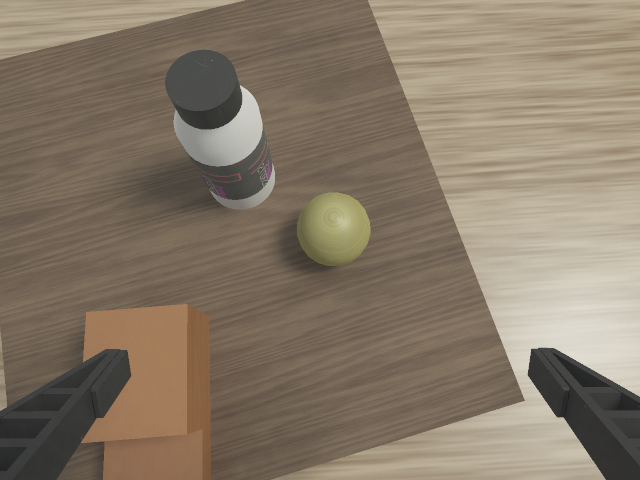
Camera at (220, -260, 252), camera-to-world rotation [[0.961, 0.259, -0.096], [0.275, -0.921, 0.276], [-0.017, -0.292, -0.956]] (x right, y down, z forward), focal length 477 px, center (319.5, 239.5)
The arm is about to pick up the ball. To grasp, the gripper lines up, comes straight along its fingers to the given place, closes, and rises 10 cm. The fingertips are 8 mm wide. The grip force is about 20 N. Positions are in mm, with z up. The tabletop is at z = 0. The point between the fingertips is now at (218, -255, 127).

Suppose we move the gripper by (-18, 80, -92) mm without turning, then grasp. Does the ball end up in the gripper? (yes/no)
no

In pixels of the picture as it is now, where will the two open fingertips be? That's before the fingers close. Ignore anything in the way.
(235, 198) and (442, 196)

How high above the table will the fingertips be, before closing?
35 mm
